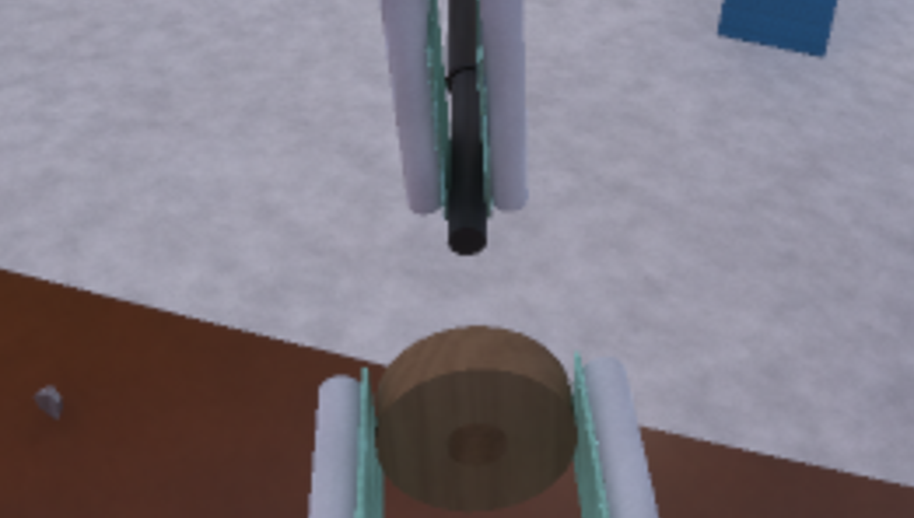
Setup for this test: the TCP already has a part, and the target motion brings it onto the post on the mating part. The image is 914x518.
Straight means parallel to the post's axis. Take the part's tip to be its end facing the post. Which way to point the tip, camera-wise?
Toward the camera.
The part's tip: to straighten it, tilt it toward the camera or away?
Toward, by 9°.
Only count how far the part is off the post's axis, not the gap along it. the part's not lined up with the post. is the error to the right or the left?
to the right
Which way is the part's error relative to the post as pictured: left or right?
Right
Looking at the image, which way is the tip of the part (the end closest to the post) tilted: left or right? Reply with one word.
left
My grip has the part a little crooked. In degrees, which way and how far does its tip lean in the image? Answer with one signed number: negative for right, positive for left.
3°
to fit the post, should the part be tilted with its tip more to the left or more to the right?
right
